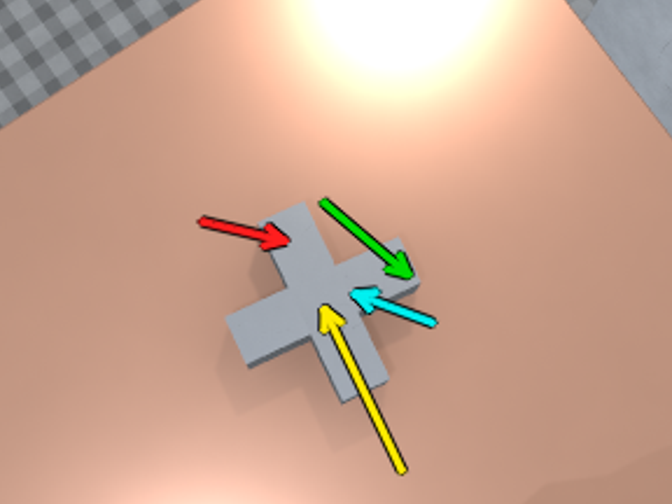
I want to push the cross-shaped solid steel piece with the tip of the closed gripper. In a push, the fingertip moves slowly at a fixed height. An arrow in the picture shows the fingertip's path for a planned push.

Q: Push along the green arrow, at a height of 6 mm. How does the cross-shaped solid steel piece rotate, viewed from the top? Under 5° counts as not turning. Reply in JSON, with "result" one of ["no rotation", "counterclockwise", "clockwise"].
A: {"result": "clockwise"}
